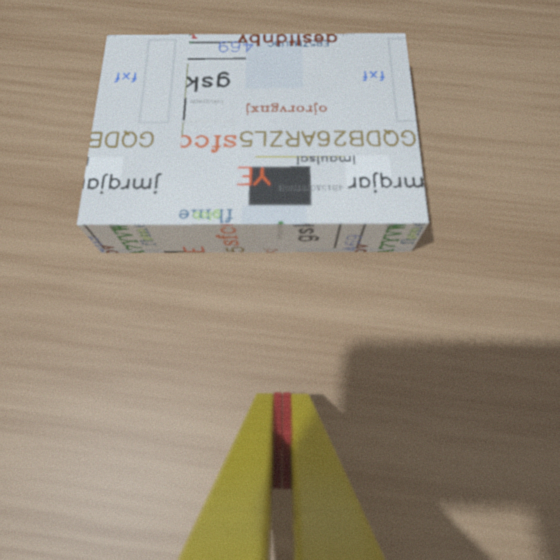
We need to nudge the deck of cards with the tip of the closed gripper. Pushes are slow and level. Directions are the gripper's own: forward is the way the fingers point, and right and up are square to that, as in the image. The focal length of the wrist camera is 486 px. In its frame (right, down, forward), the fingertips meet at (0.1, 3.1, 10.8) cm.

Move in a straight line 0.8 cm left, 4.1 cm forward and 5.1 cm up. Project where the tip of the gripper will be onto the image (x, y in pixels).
(253, 166)

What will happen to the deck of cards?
It slides along with almost no turn.

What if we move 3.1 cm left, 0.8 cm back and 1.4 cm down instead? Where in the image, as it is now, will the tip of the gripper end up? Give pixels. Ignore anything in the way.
(140, 495)

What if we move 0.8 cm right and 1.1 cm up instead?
(320, 375)

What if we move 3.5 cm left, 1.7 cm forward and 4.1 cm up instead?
(133, 220)

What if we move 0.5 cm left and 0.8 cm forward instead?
(262, 397)
